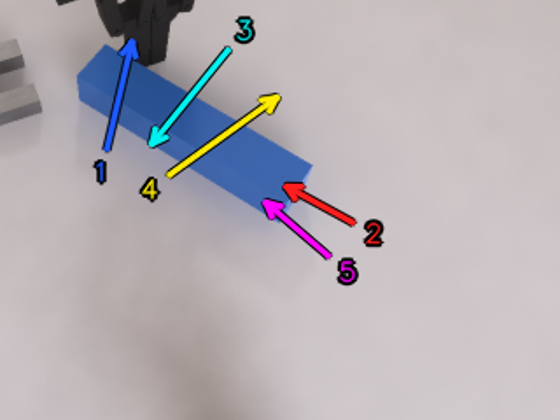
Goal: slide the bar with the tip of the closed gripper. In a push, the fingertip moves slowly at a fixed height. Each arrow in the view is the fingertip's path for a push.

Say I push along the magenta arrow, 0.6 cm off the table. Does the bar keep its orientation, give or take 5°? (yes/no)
yes
